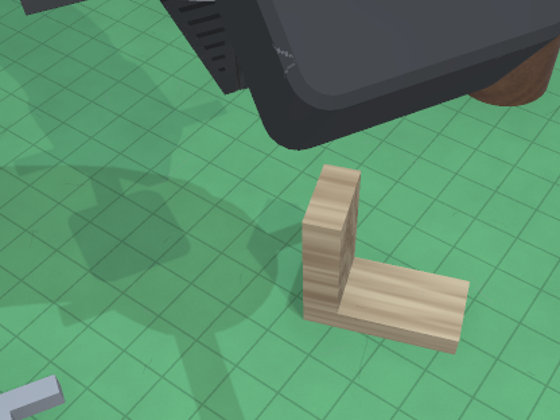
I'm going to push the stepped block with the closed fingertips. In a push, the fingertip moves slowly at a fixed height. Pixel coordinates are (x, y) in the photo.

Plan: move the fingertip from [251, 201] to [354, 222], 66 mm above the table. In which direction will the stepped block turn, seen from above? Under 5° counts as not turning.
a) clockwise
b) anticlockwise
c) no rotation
b
